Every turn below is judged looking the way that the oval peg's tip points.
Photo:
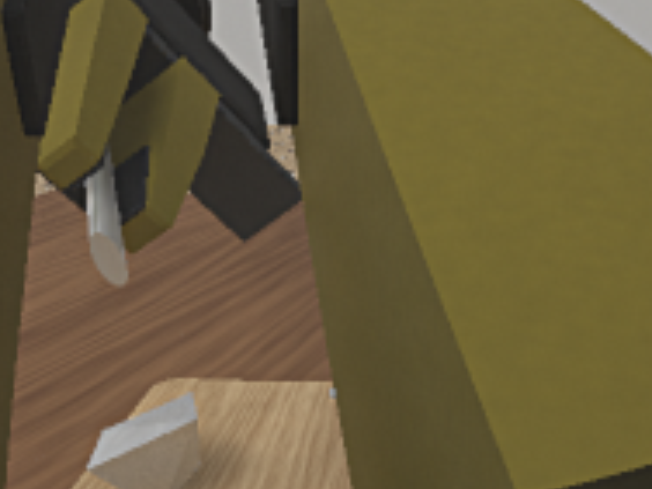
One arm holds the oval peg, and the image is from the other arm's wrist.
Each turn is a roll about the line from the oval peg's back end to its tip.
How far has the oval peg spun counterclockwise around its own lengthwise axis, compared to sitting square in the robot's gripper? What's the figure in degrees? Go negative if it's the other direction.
19
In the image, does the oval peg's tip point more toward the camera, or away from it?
toward
